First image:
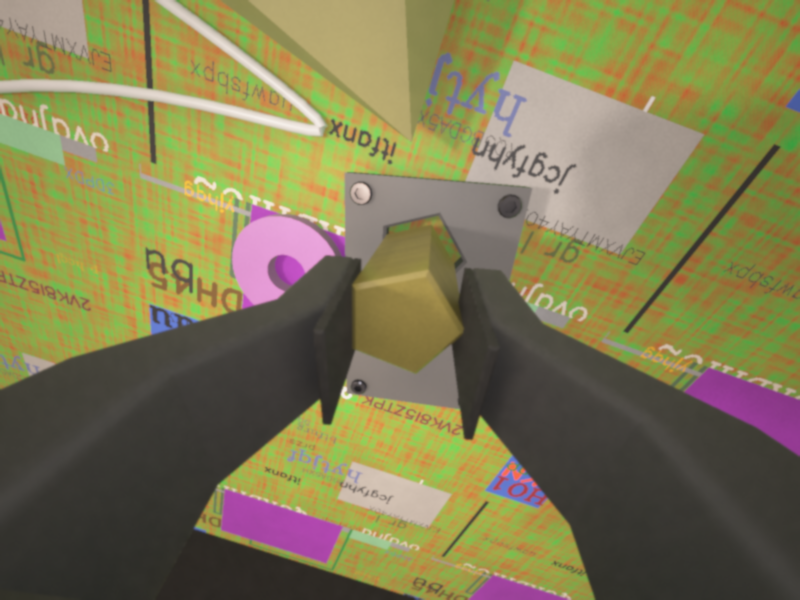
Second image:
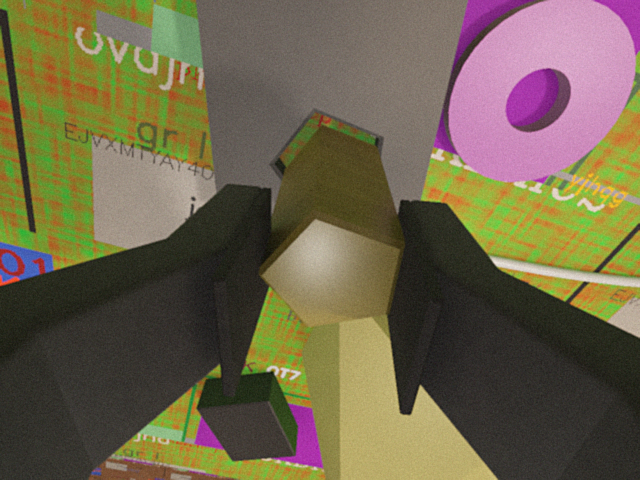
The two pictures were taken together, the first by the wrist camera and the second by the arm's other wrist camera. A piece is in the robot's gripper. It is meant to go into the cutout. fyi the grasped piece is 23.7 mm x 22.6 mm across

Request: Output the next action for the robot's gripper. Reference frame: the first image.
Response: It's lined up and straight, so guide it straight in.
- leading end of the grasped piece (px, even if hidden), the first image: (416, 258)
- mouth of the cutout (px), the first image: (419, 257)
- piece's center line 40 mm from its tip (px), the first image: (403, 316)
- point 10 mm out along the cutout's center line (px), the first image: (417, 267)
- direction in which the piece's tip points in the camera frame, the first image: [0.11, -0.42, 0.90]
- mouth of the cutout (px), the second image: (329, 168)
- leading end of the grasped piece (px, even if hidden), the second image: (333, 170)
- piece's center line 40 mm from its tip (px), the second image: (334, 263)
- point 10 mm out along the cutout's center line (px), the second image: (329, 184)
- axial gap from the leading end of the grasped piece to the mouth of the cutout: 1.4 mm
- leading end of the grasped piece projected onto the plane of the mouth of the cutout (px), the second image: (333, 168)
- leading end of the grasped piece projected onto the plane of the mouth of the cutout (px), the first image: (416, 257)
